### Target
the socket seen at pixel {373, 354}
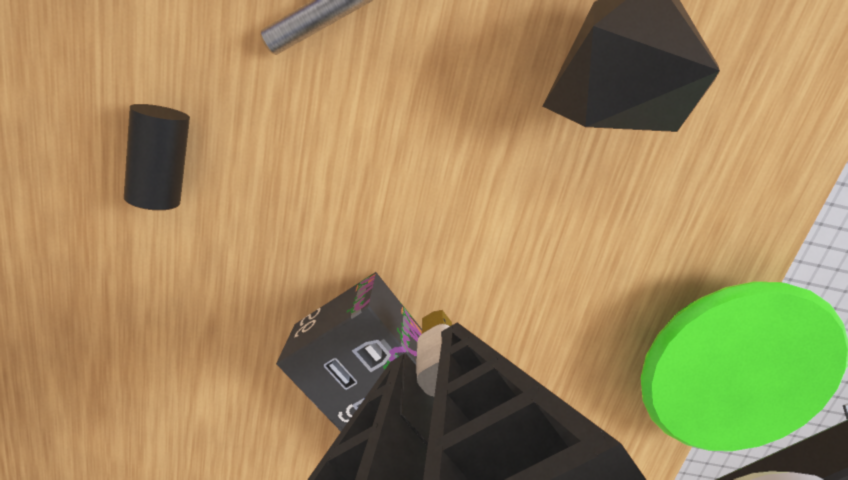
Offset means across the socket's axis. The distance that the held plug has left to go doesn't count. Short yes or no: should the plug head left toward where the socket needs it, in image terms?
Yes
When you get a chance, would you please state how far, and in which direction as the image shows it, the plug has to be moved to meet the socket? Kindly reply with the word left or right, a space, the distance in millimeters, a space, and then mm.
left 21.5 mm
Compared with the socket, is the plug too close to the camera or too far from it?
Too close
